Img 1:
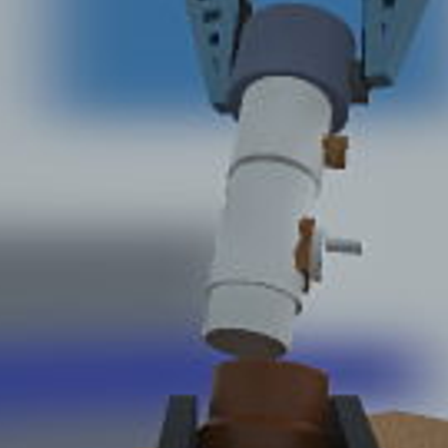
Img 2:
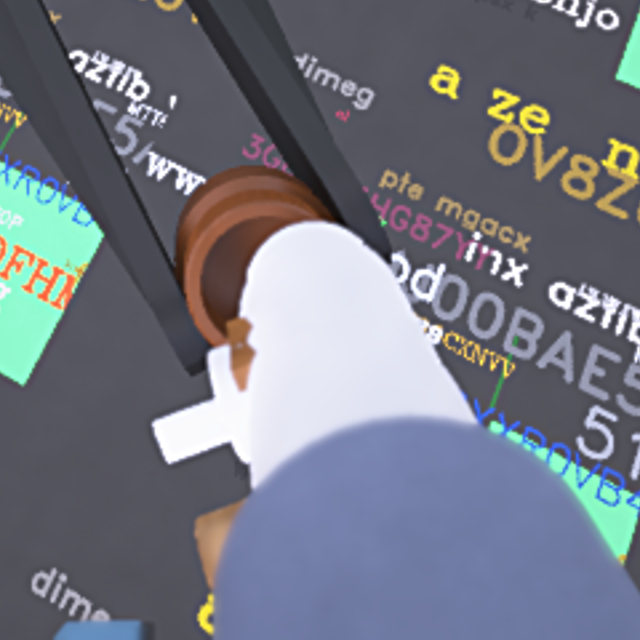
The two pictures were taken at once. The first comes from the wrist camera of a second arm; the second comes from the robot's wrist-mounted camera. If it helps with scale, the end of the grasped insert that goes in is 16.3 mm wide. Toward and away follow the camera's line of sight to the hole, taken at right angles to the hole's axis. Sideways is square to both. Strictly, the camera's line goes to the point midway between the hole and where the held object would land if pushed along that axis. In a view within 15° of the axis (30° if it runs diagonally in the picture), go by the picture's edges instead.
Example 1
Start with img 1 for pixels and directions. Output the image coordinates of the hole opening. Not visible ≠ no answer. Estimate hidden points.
(271, 372)
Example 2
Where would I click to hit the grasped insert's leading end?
(245, 344)
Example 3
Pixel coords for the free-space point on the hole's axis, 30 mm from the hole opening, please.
(283, 219)
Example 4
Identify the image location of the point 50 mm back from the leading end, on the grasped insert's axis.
(285, 120)
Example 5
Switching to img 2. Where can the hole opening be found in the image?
(267, 284)
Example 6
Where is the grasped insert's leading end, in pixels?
(313, 285)
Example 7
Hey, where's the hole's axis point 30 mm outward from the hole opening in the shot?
(298, 371)
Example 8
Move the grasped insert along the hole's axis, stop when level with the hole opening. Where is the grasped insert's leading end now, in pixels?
(307, 274)
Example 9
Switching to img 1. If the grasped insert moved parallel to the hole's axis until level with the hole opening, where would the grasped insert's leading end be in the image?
(243, 371)
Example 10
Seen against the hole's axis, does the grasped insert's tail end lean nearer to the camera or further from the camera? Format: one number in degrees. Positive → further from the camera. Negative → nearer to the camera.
+5.4
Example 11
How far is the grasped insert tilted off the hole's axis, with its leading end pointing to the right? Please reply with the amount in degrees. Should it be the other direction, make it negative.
-4.5
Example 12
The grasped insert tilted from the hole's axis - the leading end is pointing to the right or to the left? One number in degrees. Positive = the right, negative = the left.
-4.5
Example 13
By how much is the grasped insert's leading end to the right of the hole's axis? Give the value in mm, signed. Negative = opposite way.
-5.1
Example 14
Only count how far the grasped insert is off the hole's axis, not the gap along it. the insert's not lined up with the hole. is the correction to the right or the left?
to the right
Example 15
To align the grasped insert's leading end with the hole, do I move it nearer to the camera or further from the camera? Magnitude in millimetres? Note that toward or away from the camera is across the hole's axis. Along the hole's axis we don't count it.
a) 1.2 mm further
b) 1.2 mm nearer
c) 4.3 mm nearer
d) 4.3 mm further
b
